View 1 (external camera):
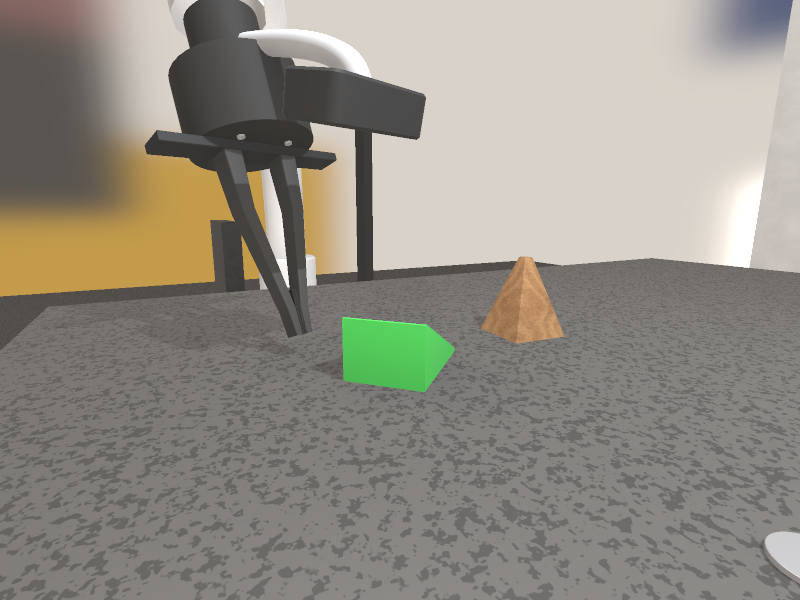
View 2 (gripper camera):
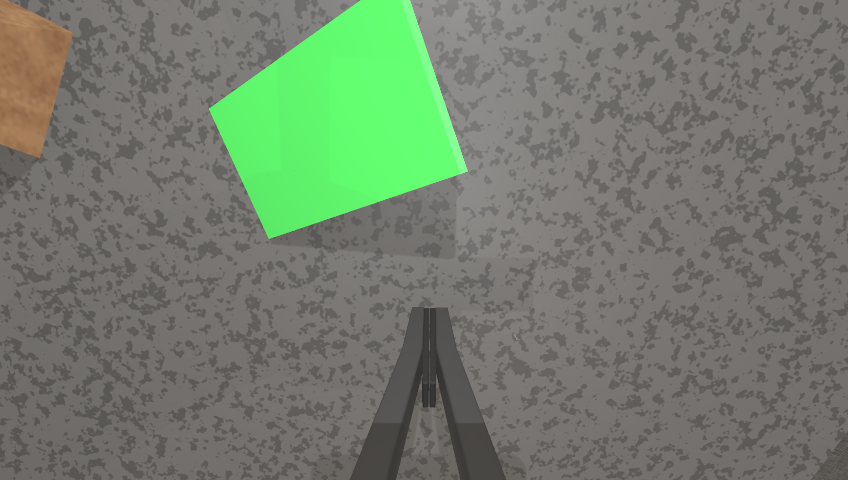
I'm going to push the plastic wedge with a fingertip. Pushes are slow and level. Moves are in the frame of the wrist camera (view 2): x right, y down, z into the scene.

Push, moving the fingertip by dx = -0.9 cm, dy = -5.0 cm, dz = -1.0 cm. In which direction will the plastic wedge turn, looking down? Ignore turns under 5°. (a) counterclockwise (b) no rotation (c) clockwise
a

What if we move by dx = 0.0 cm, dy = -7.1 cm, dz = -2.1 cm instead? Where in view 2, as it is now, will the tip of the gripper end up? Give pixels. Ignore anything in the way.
(430, 85)

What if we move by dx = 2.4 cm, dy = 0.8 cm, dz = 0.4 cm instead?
(498, 340)

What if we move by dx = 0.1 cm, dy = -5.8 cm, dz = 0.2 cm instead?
(433, 150)
